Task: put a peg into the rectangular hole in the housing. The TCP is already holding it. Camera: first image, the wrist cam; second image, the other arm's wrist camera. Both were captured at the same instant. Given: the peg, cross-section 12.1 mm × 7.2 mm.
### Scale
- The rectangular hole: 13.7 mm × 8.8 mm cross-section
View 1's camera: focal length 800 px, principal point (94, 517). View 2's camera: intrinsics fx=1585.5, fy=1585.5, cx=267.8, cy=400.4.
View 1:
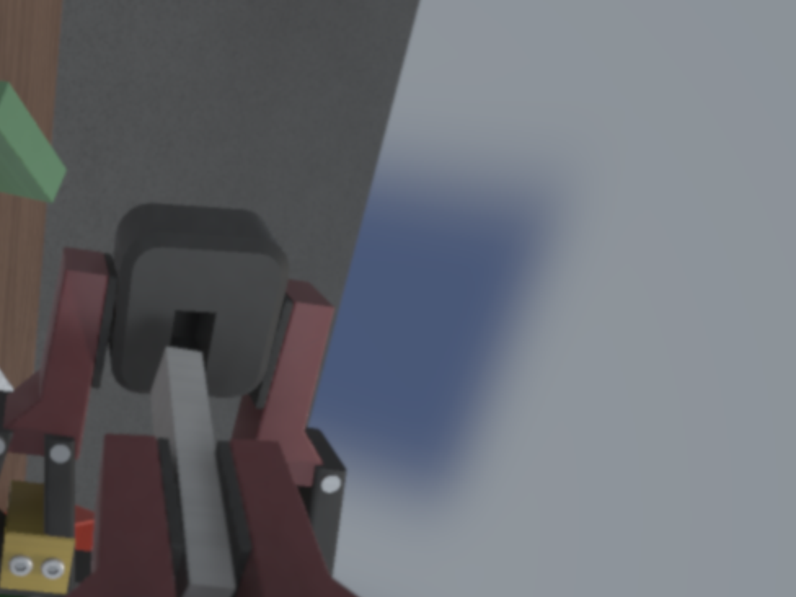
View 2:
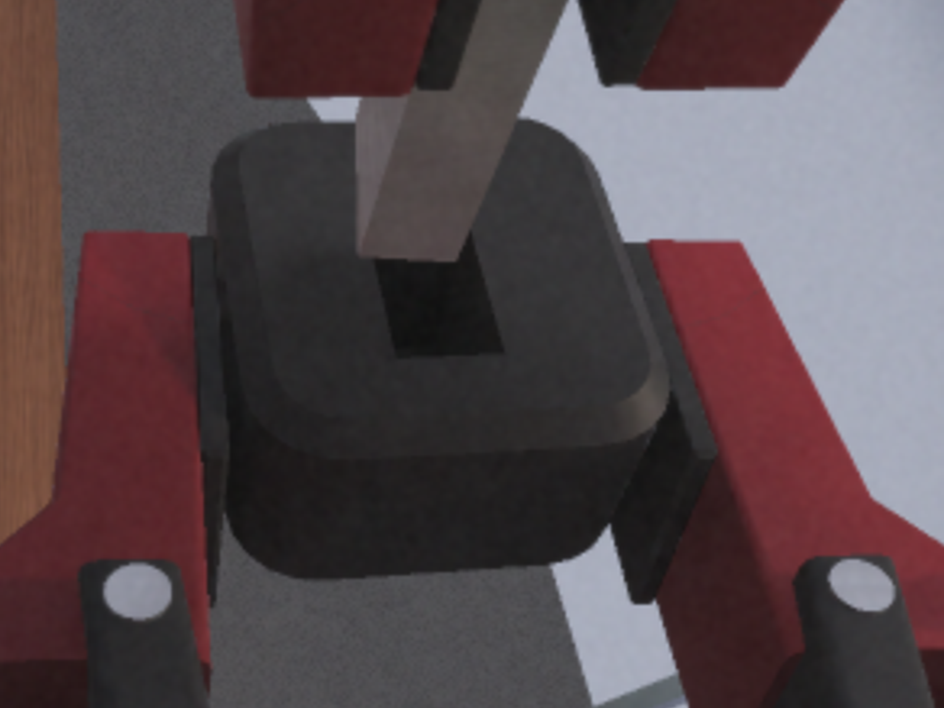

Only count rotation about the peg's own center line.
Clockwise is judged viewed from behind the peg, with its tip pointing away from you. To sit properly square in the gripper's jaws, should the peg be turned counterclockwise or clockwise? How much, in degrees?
counterclockwise, 7 deg
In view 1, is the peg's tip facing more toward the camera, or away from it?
away
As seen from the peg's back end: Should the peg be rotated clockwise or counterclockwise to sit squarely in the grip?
counterclockwise
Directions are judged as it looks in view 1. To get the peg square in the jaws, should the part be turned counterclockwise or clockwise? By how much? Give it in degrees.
counterclockwise, 7 deg
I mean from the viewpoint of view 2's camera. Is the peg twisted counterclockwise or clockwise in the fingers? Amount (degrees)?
clockwise, 7 deg
